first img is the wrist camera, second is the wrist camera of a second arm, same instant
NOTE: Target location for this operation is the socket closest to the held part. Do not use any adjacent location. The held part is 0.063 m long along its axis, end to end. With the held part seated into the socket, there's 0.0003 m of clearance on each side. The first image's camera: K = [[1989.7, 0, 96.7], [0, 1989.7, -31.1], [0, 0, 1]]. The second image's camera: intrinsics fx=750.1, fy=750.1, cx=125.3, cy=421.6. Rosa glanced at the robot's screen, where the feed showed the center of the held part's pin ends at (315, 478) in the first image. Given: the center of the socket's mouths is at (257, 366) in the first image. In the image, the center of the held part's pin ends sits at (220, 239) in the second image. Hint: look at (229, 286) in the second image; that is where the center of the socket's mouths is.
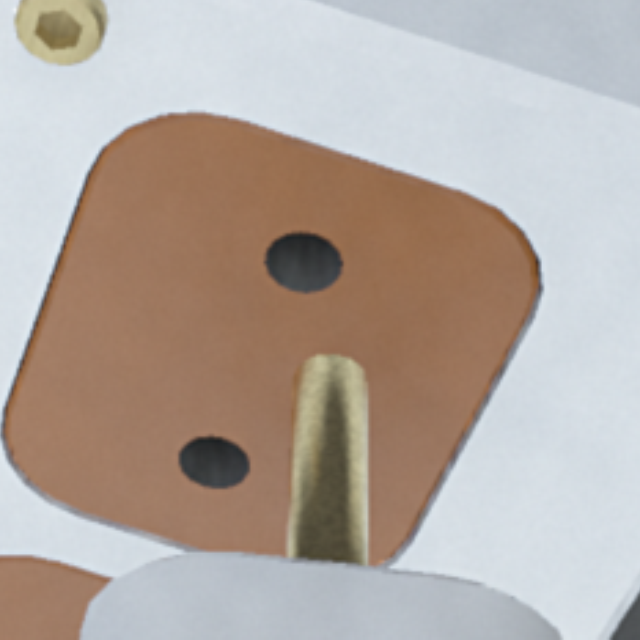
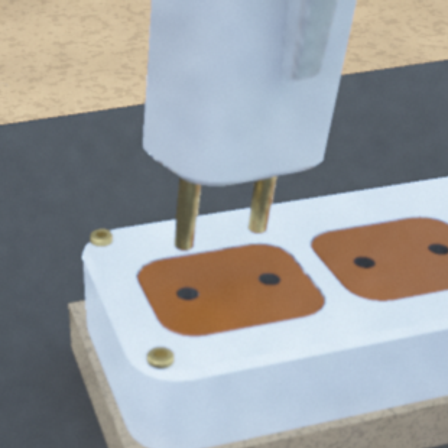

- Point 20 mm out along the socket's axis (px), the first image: (227, 601)
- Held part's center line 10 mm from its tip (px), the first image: (312, 615)
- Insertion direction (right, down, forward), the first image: [0.15, -0.51, 0.85]
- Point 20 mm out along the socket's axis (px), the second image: (237, 202)
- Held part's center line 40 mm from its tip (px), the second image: (249, 31)
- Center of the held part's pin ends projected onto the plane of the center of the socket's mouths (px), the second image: (217, 276)
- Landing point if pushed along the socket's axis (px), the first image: (323, 376)
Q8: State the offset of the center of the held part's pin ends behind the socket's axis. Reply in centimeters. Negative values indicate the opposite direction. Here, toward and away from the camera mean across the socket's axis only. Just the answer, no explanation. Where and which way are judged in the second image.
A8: 0.35
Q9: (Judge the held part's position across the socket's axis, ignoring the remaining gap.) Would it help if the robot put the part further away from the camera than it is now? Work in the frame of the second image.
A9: No
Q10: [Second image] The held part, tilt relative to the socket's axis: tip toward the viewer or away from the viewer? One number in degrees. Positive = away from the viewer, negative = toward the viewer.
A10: -5
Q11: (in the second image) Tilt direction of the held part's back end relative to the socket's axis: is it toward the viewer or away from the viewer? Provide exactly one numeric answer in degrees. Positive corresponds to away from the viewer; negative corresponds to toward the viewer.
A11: 5
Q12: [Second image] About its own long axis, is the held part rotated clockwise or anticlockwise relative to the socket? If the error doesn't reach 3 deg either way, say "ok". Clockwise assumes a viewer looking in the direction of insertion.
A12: Anticlockwise
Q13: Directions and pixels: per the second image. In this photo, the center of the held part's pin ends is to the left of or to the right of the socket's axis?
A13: Left
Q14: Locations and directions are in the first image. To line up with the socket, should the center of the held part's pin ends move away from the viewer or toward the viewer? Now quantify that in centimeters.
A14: Toward, 0.01 cm
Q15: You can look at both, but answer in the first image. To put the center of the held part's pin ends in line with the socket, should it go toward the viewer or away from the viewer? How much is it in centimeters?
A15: Toward, 0.01 cm
